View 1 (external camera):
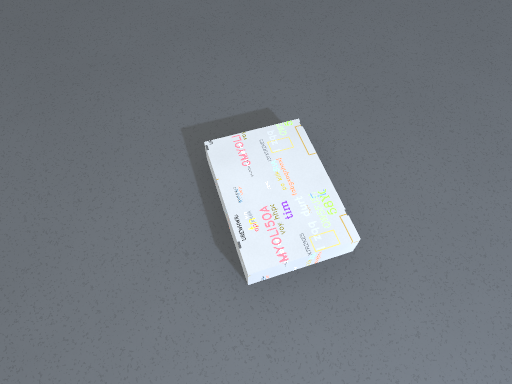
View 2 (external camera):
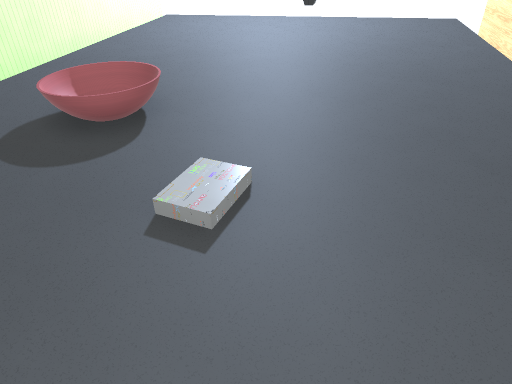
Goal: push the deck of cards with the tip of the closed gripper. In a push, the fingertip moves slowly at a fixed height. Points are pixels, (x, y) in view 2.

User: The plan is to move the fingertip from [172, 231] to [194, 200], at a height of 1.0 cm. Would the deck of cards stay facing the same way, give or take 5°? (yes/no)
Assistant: yes
